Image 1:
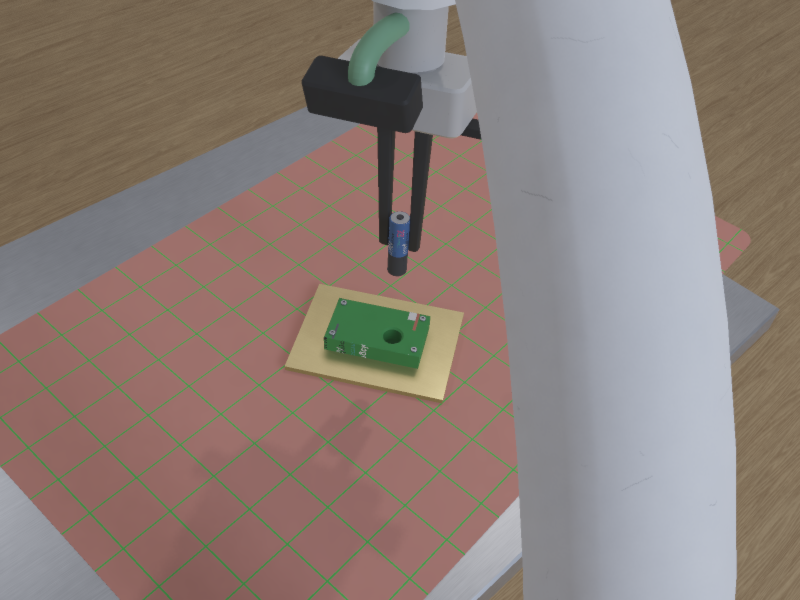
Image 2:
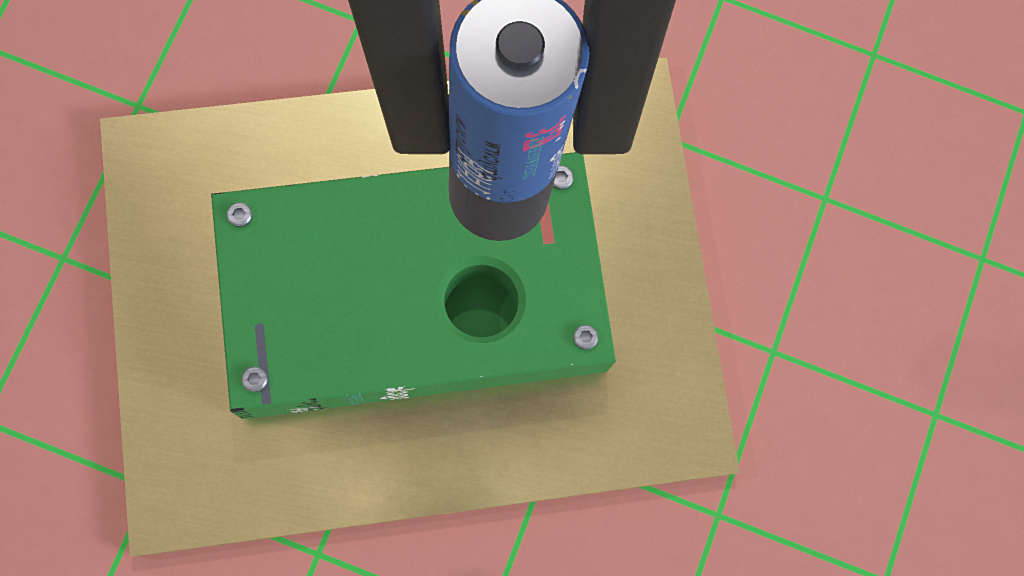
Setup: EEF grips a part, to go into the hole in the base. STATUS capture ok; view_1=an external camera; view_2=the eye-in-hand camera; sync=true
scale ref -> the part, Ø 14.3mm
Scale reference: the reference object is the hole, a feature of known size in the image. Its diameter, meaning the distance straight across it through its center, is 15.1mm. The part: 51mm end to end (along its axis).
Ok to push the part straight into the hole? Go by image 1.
Yes. It's lined up and straight, so guide it straight in.
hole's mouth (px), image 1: (392, 335)
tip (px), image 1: (396, 269)
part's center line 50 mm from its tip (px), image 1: (400, 217)
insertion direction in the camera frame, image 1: [-0.05, 0.69, 0.72]
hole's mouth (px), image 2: (481, 299)
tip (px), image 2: (498, 193)
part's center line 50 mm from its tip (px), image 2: (519, 48)
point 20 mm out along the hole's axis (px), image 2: (484, 276)
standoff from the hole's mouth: 73 mm
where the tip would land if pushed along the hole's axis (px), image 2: (483, 299)
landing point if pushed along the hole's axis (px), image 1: (392, 335)
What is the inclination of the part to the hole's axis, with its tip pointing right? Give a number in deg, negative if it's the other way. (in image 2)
0.0
